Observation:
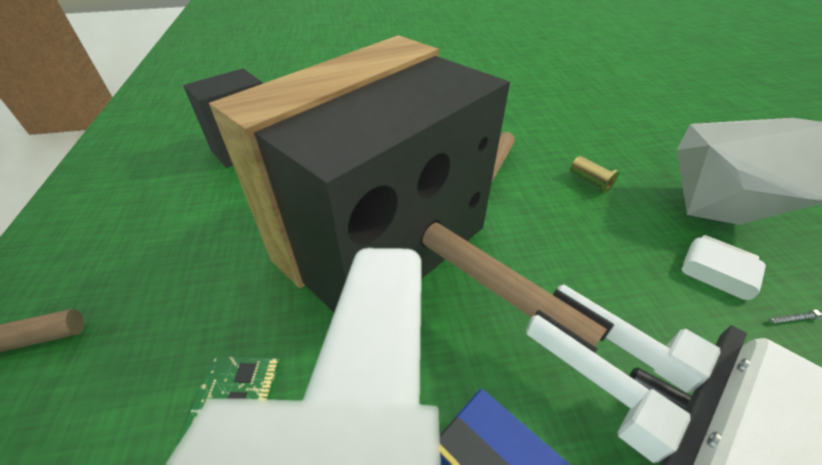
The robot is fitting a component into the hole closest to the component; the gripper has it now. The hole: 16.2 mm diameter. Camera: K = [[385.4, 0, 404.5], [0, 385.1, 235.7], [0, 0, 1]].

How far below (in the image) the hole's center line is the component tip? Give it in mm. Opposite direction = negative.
+0.1
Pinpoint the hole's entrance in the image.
(431,233)
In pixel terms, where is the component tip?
(431,234)
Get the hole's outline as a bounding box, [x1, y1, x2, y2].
[420, 220, 441, 246]
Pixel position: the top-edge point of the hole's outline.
(439,220)
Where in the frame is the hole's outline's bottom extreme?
(422,246)
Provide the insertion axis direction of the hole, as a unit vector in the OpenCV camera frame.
[-0.71, -0.49, 0.50]
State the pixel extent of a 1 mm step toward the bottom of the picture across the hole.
1.9
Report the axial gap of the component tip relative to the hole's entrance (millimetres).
0.2
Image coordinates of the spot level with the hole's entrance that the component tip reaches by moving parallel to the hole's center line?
(430,233)
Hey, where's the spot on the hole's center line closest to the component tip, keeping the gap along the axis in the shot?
(431,233)
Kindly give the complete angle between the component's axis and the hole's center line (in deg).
0
